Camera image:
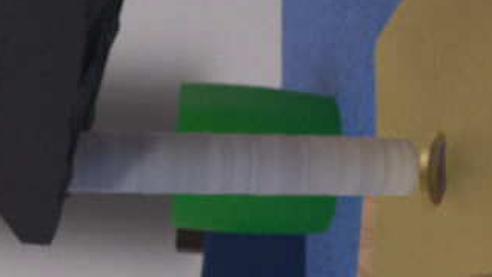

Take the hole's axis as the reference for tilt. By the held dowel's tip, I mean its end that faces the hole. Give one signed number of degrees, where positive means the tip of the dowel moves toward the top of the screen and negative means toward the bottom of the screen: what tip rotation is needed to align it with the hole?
-3

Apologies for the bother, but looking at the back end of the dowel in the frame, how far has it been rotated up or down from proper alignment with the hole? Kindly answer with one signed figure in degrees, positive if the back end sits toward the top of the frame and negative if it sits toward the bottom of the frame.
-3°

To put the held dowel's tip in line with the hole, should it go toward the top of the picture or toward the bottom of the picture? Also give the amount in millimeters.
0 mm

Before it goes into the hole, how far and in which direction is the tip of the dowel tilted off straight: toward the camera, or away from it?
6° away from the camera

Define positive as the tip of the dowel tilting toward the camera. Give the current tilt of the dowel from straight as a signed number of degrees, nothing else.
-6

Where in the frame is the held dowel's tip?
(408, 166)

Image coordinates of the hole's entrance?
(433, 168)

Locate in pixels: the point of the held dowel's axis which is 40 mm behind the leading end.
(139, 162)

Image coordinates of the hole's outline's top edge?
(435, 132)

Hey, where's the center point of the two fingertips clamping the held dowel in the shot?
(49, 211)

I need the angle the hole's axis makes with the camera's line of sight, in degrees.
69°

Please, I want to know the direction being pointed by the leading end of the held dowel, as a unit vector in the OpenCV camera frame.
[1.00, 0.02, -0.06]

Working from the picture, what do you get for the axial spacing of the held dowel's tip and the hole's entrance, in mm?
4 mm

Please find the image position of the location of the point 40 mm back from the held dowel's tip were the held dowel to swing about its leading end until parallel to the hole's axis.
(140, 148)

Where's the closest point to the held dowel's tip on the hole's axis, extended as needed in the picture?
(408, 167)

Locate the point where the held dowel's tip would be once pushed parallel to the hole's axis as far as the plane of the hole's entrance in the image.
(433, 168)
